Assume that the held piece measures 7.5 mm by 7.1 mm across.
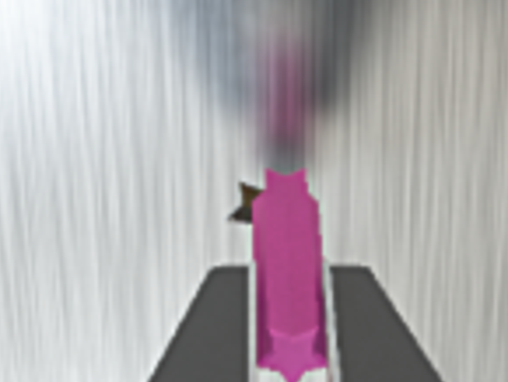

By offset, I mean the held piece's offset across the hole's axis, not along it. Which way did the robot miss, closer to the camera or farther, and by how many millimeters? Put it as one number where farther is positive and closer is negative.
-5 mm

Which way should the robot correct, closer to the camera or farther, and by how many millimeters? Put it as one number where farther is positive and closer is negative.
+5 mm

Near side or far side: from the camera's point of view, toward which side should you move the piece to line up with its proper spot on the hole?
Far side

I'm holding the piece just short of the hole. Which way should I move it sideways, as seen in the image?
Left.
